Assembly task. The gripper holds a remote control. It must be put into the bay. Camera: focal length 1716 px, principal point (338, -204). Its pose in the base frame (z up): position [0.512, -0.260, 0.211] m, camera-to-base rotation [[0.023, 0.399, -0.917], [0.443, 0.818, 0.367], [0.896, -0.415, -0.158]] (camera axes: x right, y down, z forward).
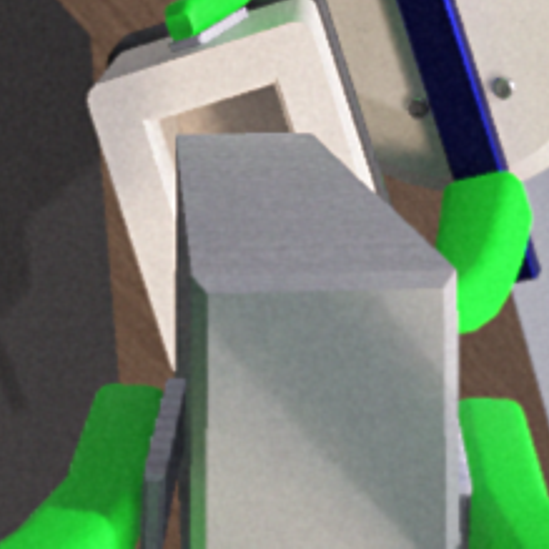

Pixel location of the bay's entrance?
(245, 209)
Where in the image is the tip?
(243, 256)
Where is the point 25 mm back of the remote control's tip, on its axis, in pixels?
(254, 290)
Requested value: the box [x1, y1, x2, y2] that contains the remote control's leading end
[182, 140, 303, 375]
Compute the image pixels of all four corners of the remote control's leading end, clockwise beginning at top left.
(183, 141), (303, 140), (303, 372), (182, 375)
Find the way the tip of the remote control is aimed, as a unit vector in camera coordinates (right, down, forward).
[-0.10, 0.11, 0.99]
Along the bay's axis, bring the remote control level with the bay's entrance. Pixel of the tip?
(255, 195)
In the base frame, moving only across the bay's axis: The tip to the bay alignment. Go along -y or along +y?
+y
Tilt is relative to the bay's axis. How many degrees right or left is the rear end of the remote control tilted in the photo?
6° right.
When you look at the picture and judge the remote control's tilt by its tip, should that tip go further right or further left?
The tip should go further right.
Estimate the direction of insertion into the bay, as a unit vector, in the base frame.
[-0.92, 0.36, -0.16]
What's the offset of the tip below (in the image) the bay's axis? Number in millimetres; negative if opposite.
-2.1
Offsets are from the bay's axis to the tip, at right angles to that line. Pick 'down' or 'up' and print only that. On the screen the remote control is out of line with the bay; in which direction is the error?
up
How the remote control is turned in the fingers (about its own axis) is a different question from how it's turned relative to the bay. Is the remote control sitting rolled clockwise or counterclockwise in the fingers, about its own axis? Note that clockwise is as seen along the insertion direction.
counterclockwise
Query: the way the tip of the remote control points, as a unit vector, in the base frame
[-0.86, 0.41, -0.29]
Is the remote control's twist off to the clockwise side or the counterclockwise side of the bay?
clockwise
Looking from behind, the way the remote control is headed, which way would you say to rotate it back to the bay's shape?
Counterclockwise.
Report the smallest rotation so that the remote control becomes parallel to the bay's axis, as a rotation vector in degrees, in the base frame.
[2, 8, 4]
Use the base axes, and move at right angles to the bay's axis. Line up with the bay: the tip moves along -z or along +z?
-z
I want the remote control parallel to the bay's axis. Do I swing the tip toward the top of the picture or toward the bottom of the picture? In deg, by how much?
up, 7 deg
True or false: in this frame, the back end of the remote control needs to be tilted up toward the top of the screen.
False
